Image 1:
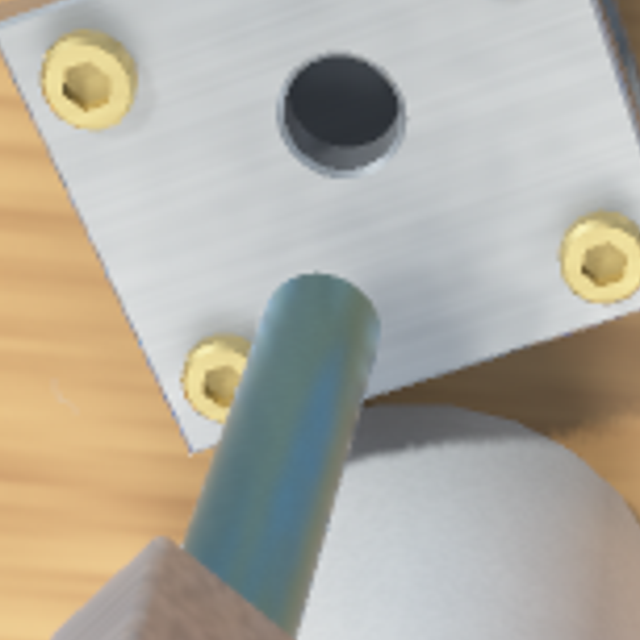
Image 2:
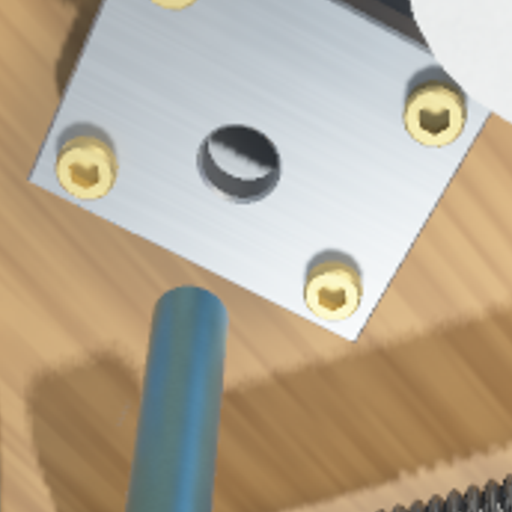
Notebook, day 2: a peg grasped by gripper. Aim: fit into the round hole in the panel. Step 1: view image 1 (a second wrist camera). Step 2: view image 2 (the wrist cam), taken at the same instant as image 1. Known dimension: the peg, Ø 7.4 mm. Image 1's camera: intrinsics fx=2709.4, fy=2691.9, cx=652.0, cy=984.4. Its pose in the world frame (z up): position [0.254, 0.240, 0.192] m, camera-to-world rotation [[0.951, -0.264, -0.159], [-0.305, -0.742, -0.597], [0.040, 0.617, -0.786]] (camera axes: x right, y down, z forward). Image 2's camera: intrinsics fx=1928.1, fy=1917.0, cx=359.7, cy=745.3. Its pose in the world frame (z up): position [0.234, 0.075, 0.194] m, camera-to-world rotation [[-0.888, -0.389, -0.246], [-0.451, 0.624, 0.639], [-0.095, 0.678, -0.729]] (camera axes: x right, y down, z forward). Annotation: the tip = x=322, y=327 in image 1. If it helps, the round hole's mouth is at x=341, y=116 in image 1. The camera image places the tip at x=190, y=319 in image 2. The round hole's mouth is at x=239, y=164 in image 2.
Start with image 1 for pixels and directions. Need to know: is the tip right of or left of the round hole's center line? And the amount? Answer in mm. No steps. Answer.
Right, 0.6 mm
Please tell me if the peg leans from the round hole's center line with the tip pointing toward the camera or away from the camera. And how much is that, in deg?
Toward, 3°
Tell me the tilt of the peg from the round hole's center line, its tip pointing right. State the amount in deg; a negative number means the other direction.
5
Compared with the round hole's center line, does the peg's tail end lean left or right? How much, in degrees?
Left, 5°
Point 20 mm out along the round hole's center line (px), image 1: x=326, y=224
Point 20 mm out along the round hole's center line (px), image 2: x=211, y=253
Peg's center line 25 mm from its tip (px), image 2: x=172, y=475
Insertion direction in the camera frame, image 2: [0.09, -0.68, 0.73]
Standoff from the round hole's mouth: 34.7 mm
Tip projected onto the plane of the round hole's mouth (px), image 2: x=240, y=157
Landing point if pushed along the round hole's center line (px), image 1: x=348, y=126
